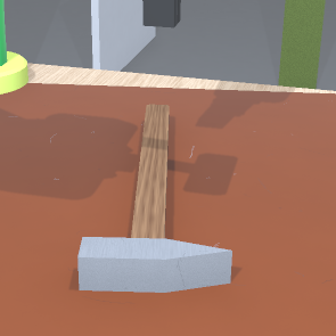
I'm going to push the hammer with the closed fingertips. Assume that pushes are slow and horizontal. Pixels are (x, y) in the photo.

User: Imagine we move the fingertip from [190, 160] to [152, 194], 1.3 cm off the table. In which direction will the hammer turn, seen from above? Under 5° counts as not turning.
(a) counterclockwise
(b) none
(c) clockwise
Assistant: a
